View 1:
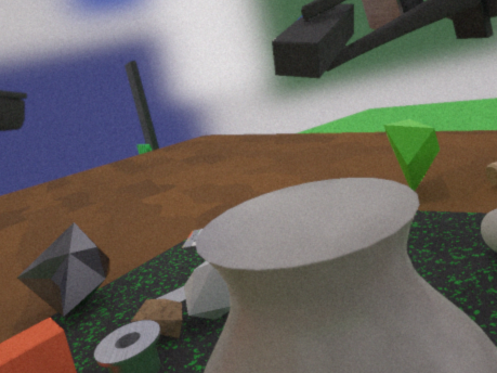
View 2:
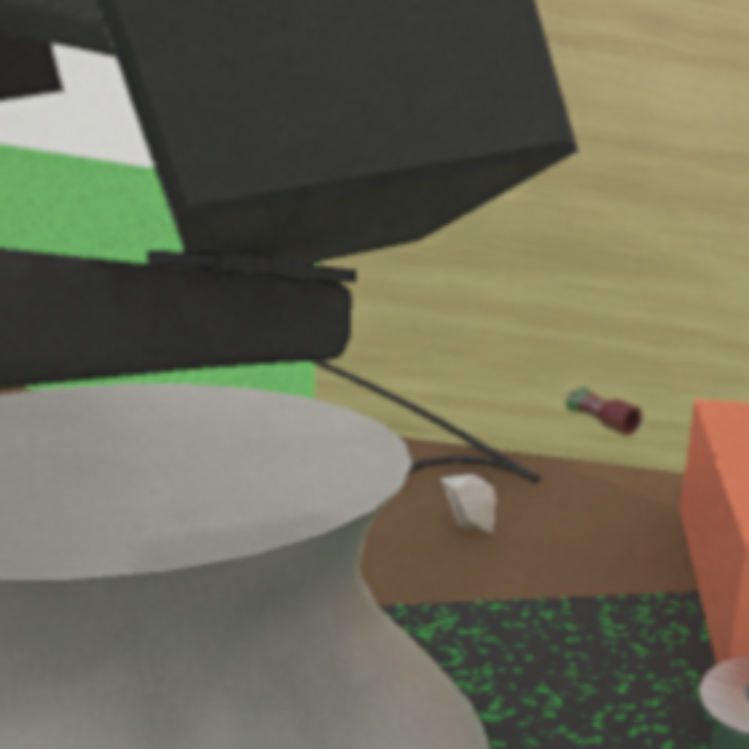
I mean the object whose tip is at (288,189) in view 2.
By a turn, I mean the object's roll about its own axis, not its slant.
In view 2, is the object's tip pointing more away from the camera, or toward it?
Away
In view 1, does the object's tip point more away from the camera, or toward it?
Toward
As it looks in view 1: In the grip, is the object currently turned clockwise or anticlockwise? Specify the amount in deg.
Clockwise, 17 degrees
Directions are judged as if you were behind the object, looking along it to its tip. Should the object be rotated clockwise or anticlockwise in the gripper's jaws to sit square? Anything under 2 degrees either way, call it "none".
Clockwise
